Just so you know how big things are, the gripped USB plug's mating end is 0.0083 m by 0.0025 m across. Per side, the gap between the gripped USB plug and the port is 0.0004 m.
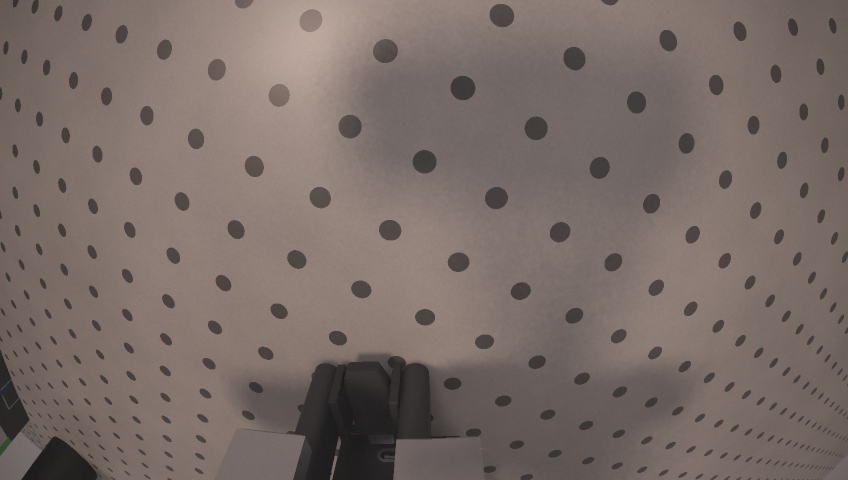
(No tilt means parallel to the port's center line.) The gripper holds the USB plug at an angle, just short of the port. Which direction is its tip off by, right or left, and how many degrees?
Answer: Right, 2 degrees
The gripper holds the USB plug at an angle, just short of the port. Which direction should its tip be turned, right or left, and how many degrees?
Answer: Left, 2 degrees
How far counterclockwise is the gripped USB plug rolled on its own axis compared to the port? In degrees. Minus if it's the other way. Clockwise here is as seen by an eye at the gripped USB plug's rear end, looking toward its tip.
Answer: 1
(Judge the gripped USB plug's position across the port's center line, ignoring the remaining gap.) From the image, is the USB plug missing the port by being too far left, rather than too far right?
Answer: Yes
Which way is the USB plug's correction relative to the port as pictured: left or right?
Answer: Right
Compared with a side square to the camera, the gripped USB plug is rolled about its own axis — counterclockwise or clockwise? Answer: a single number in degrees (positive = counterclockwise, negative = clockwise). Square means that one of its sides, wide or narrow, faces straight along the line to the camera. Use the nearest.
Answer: -17
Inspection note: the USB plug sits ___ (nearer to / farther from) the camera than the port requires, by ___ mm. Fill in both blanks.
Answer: Farther from, 3.3 mm
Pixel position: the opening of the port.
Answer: x=394, y=455
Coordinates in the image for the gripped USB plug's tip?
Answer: x=382, y=441
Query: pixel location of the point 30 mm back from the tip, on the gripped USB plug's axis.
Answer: x=365, y=375
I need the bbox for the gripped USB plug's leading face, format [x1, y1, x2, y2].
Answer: [369, 438, 395, 444]
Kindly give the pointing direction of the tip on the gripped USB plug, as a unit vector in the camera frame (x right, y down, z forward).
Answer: [0.09, 0.92, 0.39]
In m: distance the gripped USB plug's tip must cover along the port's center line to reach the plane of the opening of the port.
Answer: 0.0044 m
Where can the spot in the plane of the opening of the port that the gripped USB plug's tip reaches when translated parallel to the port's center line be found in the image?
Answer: x=384, y=449
